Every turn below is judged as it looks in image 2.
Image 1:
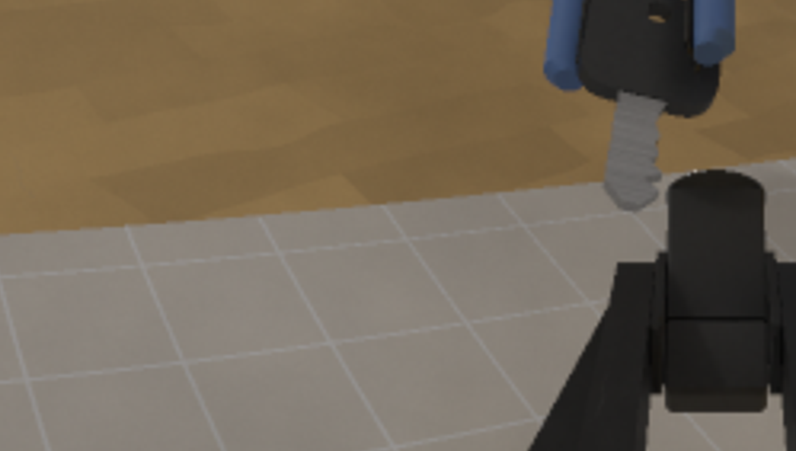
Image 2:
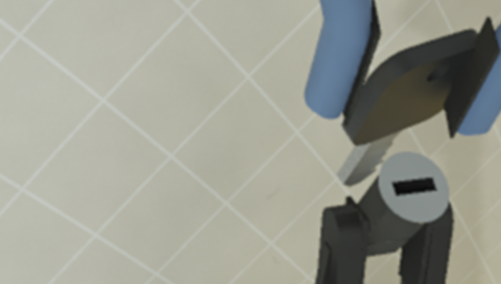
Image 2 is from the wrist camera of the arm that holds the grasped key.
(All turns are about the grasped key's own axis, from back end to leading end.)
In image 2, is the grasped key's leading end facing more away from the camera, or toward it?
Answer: away
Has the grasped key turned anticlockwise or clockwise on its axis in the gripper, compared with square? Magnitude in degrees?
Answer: anticlockwise, 30.2°
